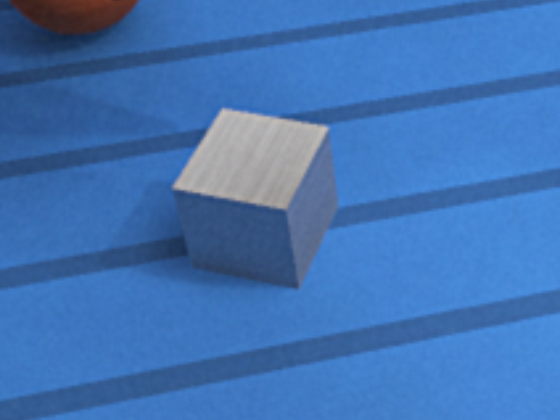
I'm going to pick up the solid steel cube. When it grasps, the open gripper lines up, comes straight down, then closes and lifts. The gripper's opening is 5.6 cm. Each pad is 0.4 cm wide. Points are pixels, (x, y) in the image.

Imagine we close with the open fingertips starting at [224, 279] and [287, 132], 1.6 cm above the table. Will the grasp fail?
No.
